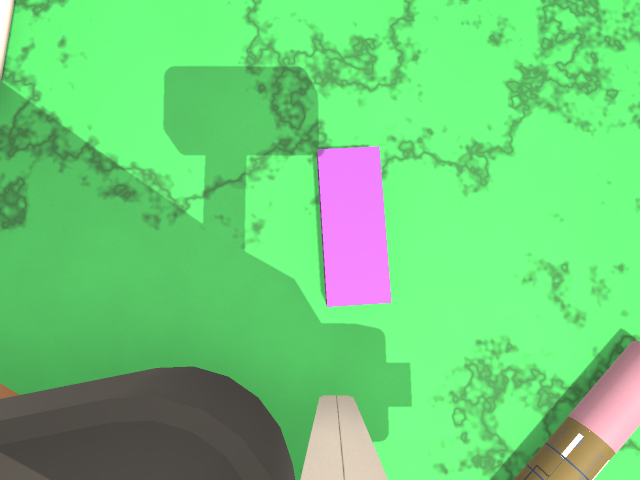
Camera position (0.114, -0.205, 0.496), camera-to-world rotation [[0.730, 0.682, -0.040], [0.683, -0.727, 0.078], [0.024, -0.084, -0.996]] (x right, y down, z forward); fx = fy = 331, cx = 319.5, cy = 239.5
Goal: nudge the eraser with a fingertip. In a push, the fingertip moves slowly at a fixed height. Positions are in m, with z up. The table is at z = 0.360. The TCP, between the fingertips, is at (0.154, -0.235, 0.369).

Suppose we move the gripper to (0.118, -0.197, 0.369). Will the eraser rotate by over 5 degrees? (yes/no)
yes
